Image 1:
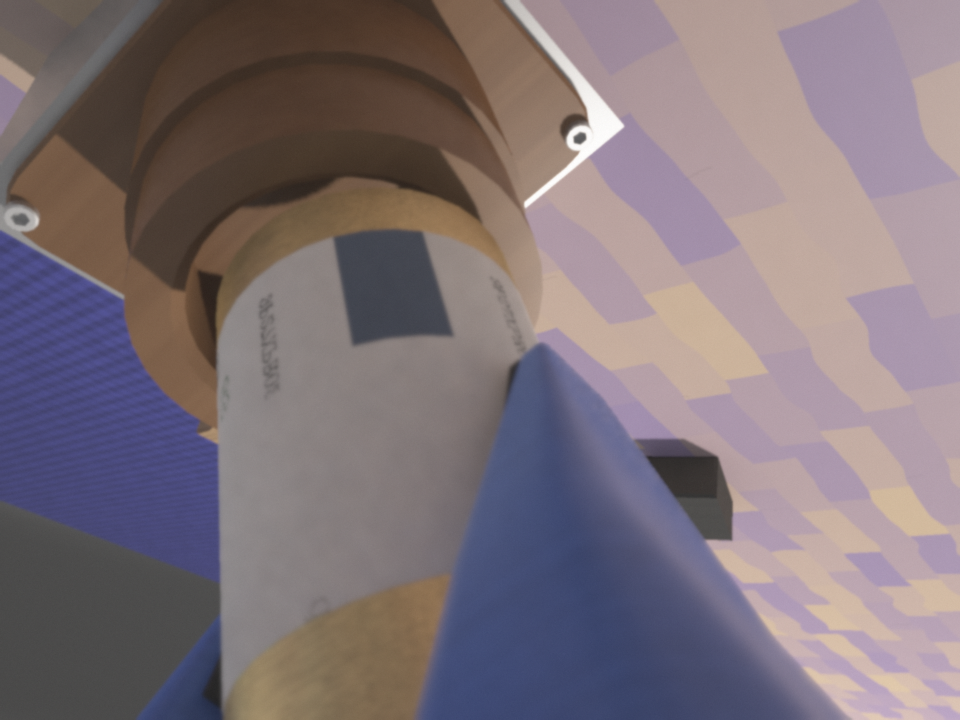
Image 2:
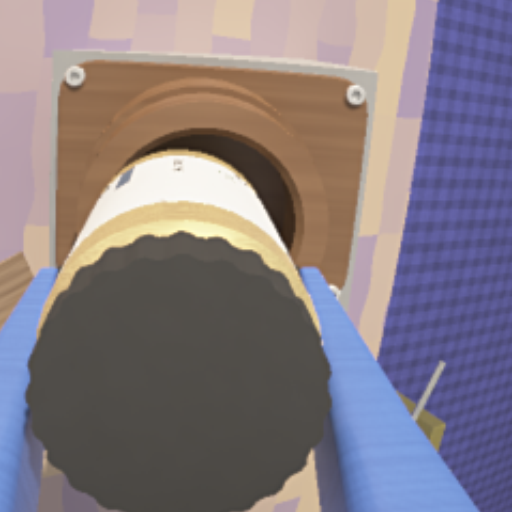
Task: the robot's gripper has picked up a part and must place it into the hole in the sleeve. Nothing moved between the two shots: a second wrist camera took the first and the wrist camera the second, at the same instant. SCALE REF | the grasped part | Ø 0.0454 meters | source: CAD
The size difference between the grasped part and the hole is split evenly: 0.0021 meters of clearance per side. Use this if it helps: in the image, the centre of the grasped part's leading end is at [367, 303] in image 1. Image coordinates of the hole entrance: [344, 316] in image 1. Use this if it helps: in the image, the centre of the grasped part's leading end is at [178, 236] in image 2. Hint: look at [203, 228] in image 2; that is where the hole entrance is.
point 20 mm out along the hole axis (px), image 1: [354, 404]
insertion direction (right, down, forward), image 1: [-0.19, -0.68, 0.71]
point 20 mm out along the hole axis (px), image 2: [206, 252]
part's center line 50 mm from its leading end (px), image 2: [178, 303]
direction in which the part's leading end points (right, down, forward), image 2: [0.00, -0.27, 0.96]
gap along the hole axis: 3.6 mm
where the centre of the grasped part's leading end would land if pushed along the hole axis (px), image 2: [178, 232]
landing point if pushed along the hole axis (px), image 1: [365, 289]
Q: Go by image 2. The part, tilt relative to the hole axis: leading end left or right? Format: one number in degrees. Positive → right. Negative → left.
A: 0
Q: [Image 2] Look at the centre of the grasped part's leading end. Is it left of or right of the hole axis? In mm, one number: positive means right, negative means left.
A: -6.4
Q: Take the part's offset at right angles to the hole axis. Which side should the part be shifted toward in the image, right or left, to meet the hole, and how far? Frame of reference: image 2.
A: Right, 6.4 mm
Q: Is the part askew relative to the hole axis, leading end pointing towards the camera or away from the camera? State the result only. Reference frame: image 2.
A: away
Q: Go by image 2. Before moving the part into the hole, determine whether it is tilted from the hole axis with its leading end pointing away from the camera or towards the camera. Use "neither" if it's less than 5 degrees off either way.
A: neither
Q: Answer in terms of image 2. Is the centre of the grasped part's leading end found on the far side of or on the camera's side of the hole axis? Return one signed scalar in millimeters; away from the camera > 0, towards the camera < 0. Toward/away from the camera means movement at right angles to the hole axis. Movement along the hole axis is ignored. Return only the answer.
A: 0.6
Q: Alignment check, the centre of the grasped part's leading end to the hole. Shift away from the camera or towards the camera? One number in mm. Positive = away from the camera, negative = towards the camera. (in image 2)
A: -0.6
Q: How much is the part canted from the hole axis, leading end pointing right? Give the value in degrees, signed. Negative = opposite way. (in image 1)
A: -2
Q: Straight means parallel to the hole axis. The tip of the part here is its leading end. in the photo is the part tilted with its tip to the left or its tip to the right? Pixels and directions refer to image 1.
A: left
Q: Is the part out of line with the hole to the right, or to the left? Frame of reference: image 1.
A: right
